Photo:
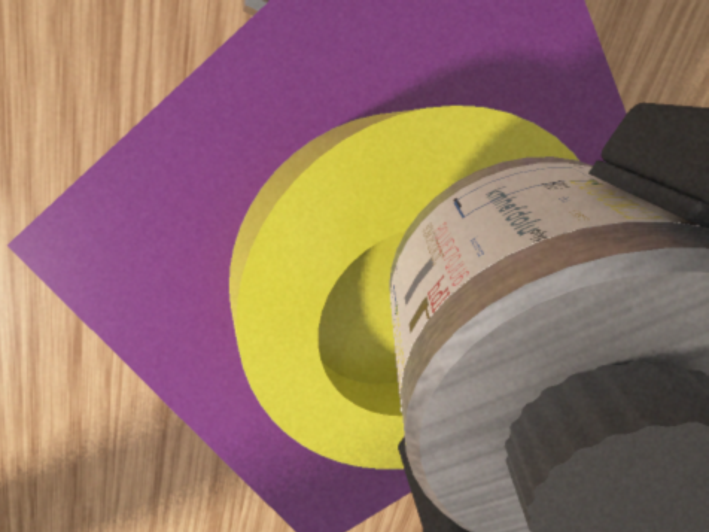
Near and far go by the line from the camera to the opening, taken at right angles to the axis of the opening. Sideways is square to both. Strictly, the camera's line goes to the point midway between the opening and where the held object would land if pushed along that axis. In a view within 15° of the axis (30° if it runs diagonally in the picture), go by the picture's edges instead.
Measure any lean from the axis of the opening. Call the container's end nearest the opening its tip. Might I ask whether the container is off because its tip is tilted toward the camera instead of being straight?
No
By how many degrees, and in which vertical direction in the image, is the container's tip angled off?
15° up
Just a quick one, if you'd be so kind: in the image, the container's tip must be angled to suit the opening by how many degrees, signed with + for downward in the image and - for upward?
+15°
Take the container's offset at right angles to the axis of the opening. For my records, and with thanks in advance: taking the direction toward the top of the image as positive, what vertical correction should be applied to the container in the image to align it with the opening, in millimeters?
-24.3 mm
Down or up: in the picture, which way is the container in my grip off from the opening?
up
